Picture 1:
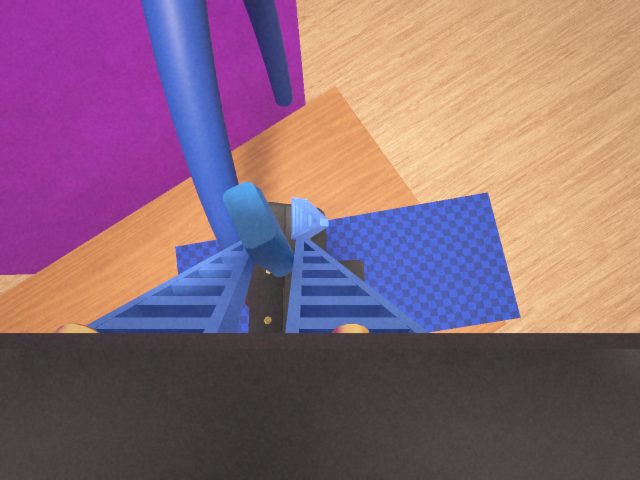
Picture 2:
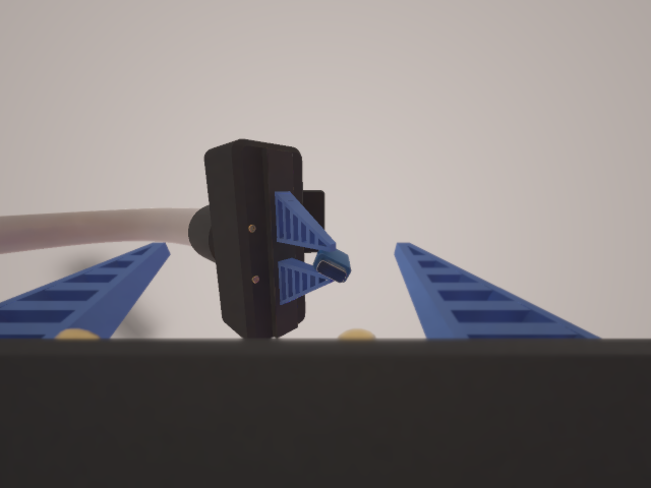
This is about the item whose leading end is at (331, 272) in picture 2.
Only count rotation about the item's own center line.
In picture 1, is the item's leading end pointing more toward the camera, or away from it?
away
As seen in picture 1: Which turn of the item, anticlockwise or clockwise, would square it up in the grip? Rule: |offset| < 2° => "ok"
clockwise
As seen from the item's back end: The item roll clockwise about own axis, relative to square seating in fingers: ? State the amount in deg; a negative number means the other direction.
-27
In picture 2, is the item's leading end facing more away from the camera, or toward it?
toward
